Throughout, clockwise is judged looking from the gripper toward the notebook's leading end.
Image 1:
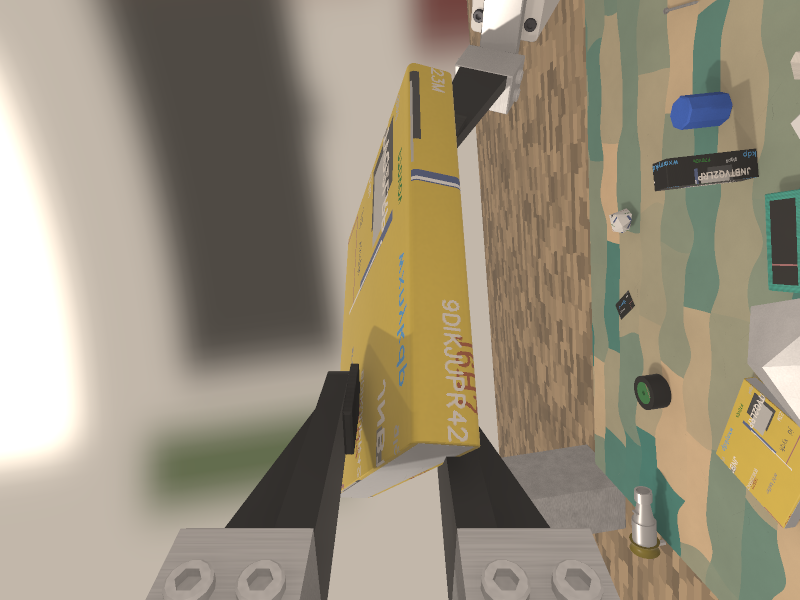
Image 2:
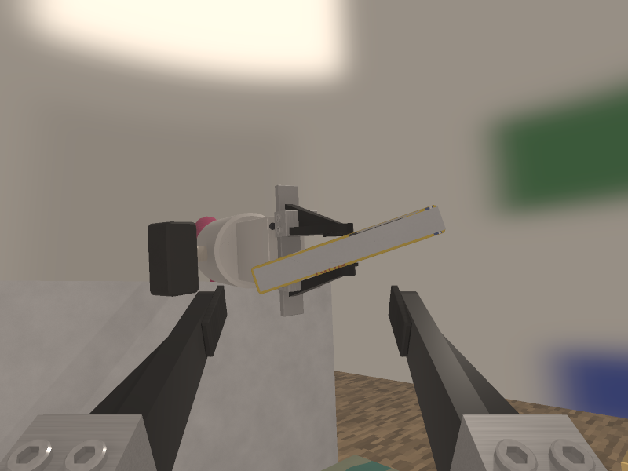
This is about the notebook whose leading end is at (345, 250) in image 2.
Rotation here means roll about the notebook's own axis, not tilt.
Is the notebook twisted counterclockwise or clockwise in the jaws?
clockwise
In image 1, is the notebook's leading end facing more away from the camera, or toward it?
away
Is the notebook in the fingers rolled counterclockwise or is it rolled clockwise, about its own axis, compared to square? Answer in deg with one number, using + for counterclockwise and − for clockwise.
-16.4
